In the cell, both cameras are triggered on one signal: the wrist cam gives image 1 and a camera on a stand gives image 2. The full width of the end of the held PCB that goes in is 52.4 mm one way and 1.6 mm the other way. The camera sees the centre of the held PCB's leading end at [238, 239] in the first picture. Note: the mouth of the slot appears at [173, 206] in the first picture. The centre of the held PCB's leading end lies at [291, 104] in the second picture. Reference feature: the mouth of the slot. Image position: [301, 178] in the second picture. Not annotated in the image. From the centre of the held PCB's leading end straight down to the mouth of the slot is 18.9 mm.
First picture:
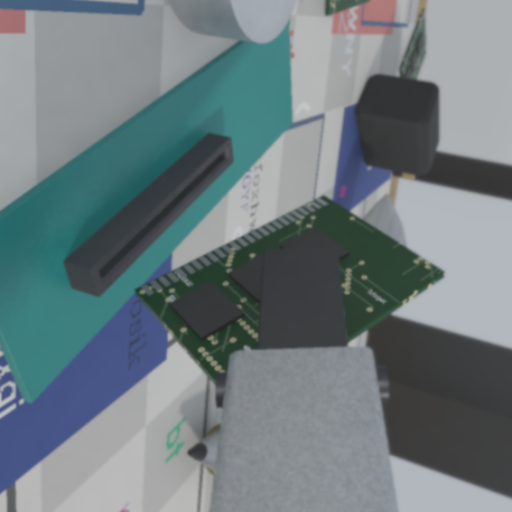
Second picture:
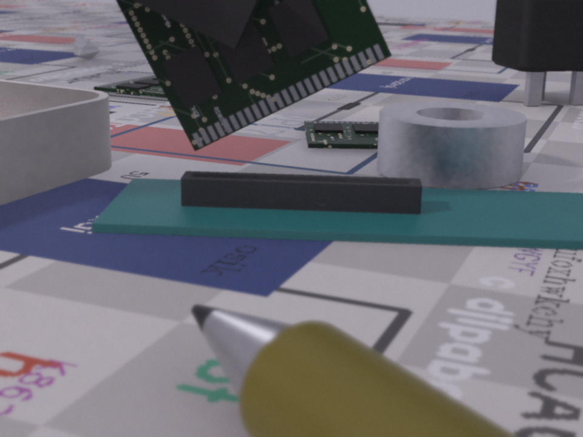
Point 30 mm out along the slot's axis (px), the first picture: [285, 235]
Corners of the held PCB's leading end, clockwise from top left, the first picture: [136, 287], [321, 195], [321, 200], [138, 293]
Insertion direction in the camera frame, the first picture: [-0.93, -0.21, 0.32]
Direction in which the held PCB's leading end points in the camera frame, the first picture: [-0.65, -0.40, 0.65]
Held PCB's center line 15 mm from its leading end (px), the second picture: [263, 47]
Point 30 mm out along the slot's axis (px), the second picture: [304, 56]
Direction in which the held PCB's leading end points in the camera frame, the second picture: [0.44, 0.87, 0.21]
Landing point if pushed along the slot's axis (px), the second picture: [290, 181]
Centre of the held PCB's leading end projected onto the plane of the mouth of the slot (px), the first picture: [169, 221]
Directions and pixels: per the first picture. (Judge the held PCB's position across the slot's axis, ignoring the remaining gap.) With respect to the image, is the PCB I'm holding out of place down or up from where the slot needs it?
down
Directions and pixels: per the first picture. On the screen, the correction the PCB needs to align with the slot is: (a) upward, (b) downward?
(a) upward
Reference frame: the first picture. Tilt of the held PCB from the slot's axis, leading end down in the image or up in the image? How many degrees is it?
17° up
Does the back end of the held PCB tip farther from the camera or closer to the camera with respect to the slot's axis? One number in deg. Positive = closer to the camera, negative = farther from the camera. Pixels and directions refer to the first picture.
22
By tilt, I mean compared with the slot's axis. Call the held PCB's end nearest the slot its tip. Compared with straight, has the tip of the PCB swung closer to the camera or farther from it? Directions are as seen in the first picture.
farther
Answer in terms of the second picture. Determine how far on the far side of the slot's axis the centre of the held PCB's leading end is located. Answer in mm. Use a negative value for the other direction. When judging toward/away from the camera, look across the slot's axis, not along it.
-2.6
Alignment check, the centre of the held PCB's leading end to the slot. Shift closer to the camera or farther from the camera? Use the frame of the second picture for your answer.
Farther
